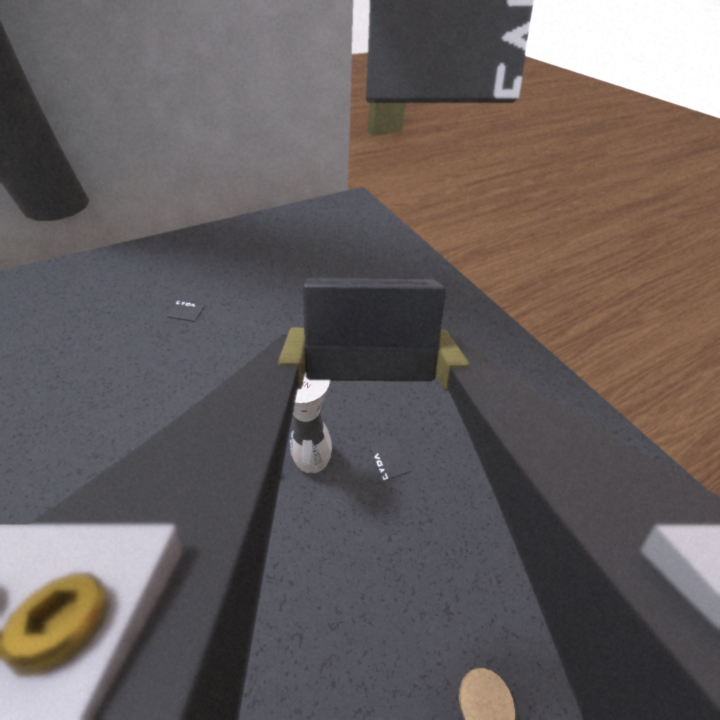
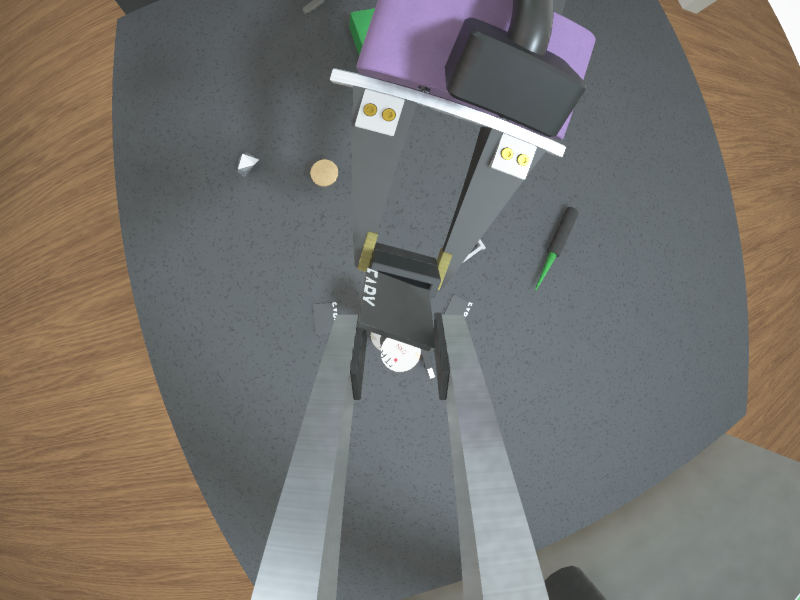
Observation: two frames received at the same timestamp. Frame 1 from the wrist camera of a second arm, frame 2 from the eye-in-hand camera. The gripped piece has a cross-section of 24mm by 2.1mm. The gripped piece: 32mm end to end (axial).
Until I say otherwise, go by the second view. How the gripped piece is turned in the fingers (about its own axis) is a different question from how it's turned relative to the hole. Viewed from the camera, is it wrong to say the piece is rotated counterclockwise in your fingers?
Yes

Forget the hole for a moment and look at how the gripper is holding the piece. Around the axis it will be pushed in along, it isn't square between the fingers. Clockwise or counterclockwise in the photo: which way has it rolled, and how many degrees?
clockwise, 24 degrees

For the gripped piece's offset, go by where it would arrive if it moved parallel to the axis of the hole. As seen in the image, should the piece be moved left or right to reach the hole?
Right

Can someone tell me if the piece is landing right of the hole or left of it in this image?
It's landing left of it.

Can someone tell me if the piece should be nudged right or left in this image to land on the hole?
It should be nudged right.

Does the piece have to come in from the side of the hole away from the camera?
No

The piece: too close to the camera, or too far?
Too close

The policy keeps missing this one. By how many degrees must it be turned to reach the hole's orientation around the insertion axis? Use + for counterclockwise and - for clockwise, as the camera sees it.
7°

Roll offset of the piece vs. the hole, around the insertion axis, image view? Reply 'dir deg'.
cw 7

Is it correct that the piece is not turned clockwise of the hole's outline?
No
